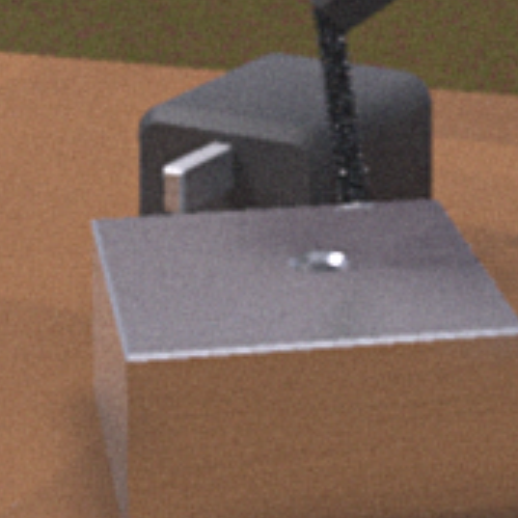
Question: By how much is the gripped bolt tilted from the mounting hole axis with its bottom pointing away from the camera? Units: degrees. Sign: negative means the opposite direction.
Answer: -18.0
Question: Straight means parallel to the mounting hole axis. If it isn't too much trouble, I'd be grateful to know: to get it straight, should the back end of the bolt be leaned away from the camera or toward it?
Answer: Toward
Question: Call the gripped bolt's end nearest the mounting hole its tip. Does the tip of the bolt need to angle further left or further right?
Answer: Further left
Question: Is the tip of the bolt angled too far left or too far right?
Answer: Too far right
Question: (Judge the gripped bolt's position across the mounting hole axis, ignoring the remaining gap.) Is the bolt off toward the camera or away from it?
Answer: away
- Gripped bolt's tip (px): (354, 208)
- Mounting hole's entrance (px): (318, 262)
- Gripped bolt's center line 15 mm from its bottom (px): (341, 113)
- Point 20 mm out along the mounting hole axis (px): (318, 139)
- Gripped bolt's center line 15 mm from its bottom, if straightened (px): (354, 116)
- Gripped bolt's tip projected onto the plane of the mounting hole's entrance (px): (354, 257)
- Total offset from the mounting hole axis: 6.1 mm
